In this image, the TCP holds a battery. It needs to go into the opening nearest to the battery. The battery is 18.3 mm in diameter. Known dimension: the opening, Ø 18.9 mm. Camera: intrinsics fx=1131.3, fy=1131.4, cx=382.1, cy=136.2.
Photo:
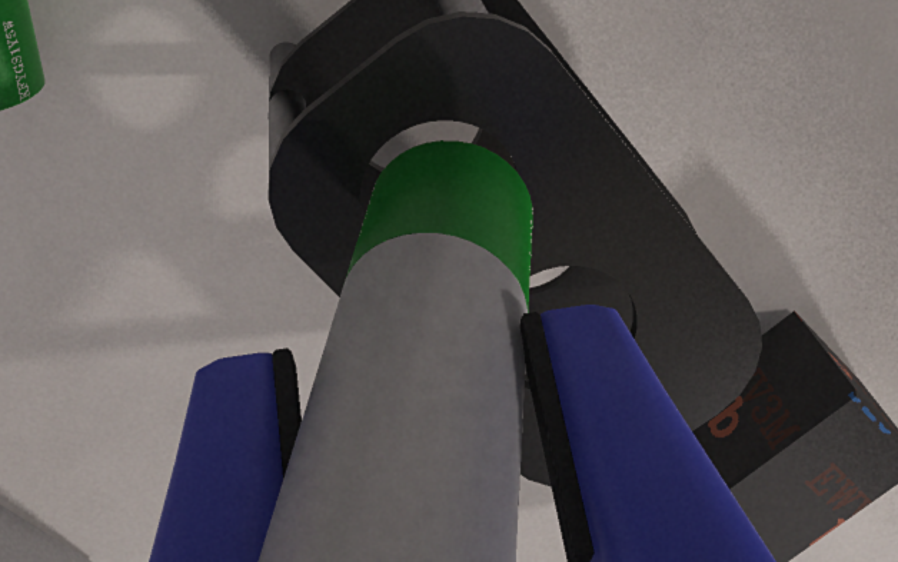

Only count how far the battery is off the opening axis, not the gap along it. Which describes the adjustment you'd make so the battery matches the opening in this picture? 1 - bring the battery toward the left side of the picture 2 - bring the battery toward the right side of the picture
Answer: 1
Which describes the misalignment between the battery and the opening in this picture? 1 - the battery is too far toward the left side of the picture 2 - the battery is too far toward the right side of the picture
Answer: 2
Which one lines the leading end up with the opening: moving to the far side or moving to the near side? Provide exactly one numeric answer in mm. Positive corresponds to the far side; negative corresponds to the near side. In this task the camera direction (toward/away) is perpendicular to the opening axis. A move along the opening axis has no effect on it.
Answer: 0
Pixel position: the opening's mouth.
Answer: [440, 194]
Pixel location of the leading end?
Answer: [451, 211]
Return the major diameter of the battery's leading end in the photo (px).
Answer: 162
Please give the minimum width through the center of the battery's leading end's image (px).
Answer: 139
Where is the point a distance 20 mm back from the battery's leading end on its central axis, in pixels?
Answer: [432, 314]
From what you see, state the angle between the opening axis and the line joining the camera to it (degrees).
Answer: 28
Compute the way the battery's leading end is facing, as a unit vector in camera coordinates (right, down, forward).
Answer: [0.14, -0.44, 0.89]
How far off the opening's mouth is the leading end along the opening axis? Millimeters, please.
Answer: 5 mm
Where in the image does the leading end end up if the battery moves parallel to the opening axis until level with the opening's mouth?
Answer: [444, 189]
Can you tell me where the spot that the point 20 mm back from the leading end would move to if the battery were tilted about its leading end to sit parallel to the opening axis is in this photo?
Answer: [481, 307]
